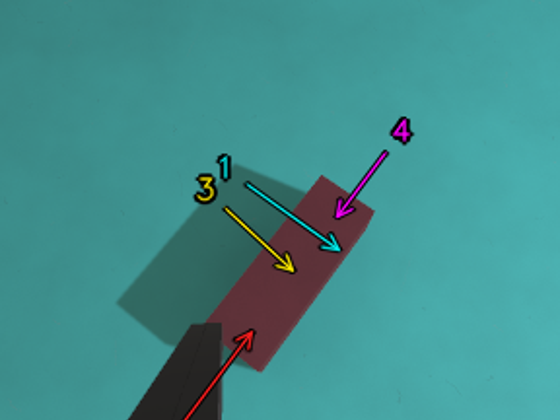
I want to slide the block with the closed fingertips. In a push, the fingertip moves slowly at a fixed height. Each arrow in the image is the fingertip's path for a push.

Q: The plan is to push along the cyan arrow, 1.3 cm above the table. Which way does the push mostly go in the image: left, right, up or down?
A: right

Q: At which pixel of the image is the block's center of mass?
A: (291, 273)

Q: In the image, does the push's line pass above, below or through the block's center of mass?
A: Above it

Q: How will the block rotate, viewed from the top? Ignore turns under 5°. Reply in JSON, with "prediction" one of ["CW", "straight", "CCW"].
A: {"prediction": "CW"}
